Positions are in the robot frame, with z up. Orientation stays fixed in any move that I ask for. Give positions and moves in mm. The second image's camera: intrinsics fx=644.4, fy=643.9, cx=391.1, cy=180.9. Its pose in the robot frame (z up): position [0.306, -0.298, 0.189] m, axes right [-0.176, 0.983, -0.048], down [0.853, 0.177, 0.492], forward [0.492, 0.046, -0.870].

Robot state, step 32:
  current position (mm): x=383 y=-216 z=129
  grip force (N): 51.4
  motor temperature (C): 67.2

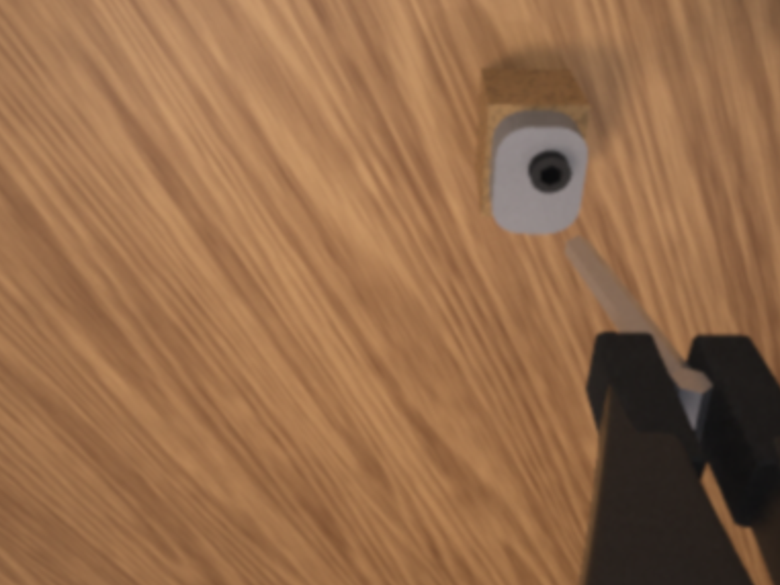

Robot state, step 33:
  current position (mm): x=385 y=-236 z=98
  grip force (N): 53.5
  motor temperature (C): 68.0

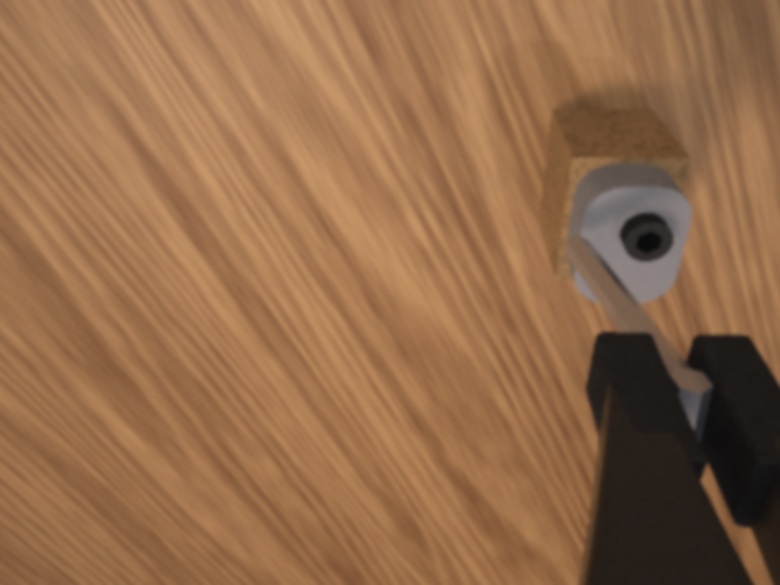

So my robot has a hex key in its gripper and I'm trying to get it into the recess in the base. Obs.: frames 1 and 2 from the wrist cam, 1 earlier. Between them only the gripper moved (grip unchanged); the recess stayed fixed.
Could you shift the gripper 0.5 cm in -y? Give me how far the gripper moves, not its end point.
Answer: x=0 y=-5 z=0
